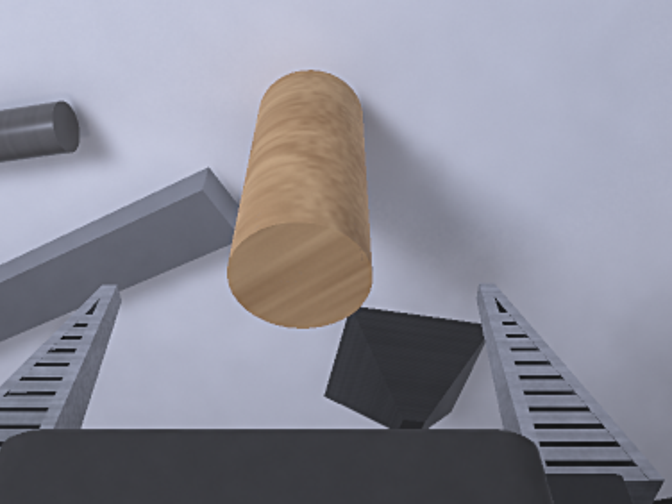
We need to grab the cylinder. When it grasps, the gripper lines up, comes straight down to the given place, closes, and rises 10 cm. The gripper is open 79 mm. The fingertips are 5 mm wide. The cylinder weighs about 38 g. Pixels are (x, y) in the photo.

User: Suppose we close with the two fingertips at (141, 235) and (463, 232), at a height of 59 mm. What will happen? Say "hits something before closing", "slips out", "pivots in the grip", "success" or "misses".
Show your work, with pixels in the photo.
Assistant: Way in: clear.
The fingers overlap it by 15 mm from their tips.
Width at the pads: 32 mm
Once gripped, the pads press on it head-on.
Weight: about 38 g
Center of mass: (306, 185), 1 mm horizontally from the middle of where it's gripped
The pads can hold that.
Answer: success
